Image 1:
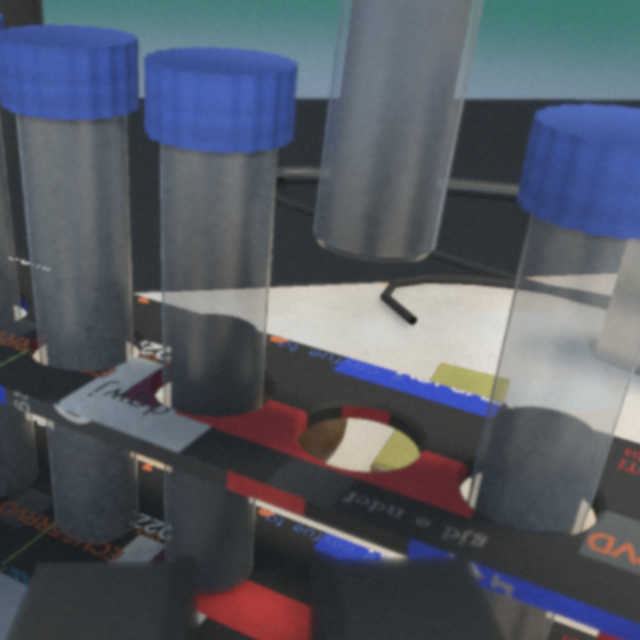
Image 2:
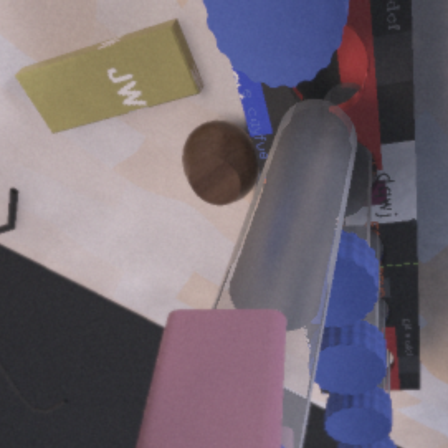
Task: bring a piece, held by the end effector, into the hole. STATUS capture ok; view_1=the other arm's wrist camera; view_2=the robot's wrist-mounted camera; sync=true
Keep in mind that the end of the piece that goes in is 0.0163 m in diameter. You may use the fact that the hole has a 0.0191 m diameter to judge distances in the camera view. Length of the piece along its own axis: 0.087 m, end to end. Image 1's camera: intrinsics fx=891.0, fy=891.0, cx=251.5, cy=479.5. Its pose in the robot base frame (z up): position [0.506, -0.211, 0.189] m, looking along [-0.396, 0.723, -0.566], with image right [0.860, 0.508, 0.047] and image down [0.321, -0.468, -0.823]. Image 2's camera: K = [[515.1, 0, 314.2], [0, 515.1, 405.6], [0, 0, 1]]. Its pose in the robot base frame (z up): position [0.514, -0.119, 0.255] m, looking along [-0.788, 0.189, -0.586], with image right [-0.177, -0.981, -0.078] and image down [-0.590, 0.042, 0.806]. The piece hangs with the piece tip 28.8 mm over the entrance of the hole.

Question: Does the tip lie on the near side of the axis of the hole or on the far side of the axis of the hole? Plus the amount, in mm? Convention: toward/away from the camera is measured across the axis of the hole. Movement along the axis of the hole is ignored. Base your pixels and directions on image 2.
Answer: 2 mm to the far side
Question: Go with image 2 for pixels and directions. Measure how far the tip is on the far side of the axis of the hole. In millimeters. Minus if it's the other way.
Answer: 2
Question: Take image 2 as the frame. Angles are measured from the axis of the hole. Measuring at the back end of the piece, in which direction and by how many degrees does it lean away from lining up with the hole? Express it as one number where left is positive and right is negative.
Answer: +4°
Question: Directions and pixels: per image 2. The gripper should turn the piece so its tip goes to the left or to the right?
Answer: So the tip goes to the left.
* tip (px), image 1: [372, 245]
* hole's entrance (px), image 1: [359, 433]
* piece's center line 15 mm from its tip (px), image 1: [391, 126]
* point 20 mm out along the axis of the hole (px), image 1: [376, 310]
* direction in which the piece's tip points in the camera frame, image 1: [-0.09, 0.85, 0.53]
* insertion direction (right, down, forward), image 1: [-0.05, 0.82, 0.57]
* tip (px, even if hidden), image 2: [317, 139]
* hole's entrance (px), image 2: [327, 69]
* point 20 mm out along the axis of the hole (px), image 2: [320, 109]
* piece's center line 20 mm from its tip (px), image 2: [303, 193]
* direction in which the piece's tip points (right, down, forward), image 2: [0.14, -0.80, 0.58]
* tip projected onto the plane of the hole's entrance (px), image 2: [326, 78]
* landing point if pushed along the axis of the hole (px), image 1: [349, 428]
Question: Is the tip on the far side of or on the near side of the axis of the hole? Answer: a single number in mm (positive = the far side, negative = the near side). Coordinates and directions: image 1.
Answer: 1
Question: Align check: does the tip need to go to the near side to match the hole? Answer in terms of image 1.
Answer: yes
